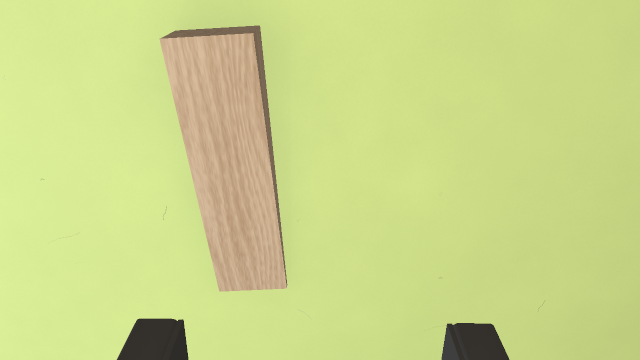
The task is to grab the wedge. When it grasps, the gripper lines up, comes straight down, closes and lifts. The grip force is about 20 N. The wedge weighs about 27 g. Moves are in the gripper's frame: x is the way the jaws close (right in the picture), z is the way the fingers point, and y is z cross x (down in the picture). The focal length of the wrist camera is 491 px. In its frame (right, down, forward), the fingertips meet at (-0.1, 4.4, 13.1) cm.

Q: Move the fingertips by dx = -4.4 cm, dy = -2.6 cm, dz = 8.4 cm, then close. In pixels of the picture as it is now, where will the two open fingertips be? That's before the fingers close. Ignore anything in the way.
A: (121, 139) and (292, 142)

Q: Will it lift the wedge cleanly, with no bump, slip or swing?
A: Yes.

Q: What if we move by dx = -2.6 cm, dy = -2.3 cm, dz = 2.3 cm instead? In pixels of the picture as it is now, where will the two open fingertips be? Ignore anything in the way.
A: (110, 224) and (346, 228)
